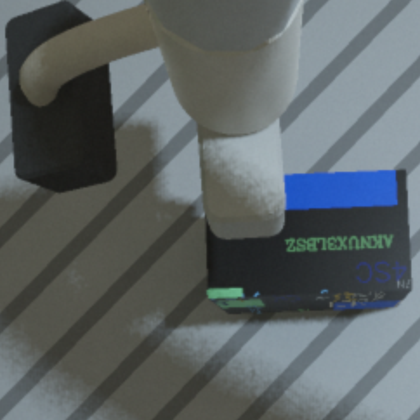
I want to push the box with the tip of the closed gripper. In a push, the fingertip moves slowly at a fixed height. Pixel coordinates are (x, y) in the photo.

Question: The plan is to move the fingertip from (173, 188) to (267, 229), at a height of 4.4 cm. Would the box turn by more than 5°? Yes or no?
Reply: No
